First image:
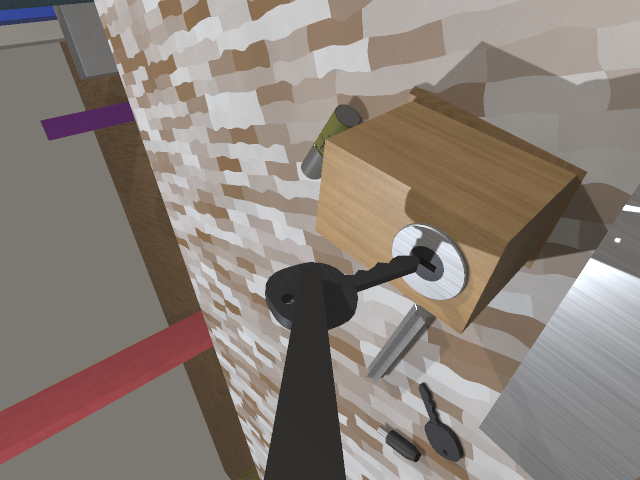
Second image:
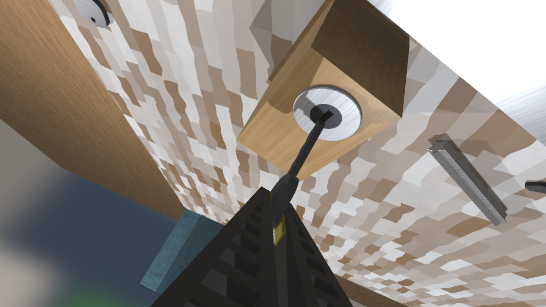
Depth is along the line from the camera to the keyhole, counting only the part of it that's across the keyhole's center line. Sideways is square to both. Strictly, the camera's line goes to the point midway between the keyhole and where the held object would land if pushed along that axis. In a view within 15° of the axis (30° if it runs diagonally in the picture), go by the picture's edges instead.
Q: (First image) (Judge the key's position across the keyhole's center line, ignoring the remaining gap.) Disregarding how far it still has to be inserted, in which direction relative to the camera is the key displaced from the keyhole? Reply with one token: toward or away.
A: away
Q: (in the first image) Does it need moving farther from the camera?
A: No.
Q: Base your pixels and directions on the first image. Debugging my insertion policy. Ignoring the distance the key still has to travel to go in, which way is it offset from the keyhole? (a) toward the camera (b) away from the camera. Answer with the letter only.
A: b
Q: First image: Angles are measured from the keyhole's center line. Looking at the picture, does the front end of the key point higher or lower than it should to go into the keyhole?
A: lower
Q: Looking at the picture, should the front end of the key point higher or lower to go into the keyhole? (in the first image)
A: higher
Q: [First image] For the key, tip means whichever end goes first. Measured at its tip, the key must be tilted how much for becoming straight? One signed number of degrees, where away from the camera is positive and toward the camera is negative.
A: +4°
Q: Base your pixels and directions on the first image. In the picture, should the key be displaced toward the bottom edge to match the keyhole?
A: Yes
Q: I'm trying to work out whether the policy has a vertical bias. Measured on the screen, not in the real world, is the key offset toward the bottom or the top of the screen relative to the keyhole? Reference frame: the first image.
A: Top
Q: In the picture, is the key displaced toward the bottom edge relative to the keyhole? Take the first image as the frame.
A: No
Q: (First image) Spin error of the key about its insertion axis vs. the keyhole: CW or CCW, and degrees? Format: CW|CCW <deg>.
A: CCW 6
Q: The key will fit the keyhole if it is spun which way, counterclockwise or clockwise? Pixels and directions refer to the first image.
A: clockwise
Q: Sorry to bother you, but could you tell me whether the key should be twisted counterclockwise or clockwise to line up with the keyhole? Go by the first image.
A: Clockwise
